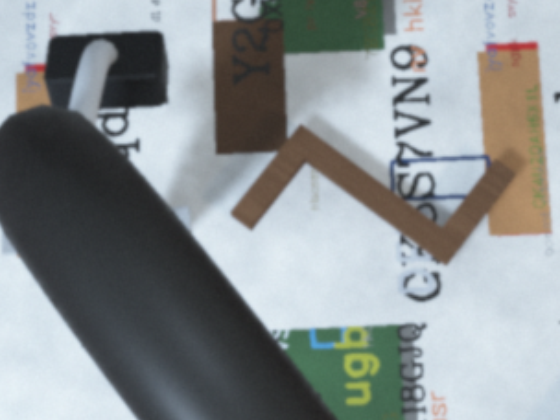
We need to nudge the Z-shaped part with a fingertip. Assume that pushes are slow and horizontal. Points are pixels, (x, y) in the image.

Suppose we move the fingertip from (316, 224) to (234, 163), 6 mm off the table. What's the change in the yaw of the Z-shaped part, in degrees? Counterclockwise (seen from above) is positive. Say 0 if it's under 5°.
-13

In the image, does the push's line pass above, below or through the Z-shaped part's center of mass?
Below it

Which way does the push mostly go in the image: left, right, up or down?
left
